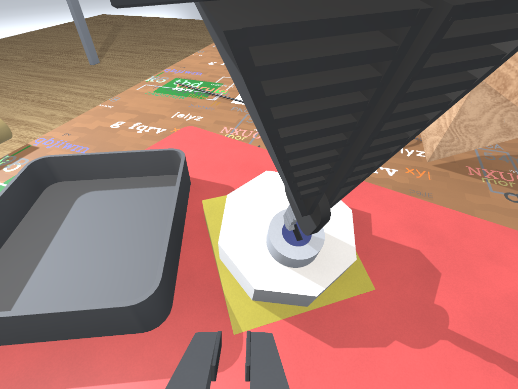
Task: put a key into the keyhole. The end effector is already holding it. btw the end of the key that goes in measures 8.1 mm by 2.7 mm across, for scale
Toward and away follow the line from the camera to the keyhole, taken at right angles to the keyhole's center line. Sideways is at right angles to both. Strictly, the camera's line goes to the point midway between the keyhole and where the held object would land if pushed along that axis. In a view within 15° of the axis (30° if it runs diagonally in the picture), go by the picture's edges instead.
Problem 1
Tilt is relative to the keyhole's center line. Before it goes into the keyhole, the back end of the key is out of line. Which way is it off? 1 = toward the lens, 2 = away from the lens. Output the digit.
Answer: 1
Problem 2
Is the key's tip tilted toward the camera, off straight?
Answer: No.
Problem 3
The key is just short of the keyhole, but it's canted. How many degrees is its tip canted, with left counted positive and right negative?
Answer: +6°
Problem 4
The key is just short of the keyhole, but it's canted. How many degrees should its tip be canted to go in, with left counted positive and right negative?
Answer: -6°
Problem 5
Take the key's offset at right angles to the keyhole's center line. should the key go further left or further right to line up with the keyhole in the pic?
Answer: further right
